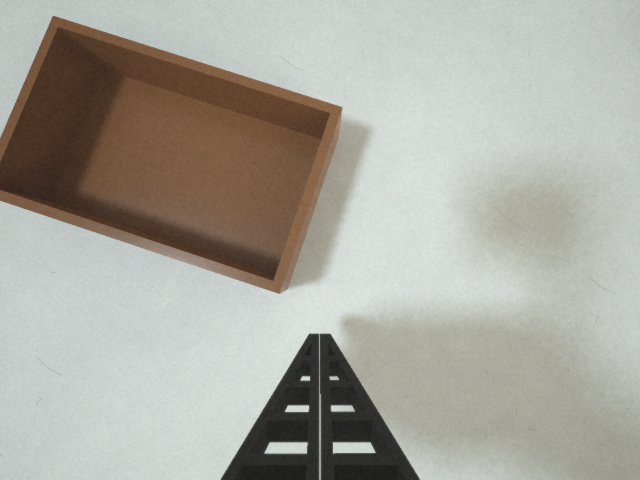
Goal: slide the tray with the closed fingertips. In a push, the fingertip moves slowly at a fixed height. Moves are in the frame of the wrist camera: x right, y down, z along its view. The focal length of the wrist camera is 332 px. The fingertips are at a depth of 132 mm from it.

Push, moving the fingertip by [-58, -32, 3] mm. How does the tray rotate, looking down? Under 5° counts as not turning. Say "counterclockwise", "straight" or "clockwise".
straight

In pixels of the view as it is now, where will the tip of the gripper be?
[176, 258]
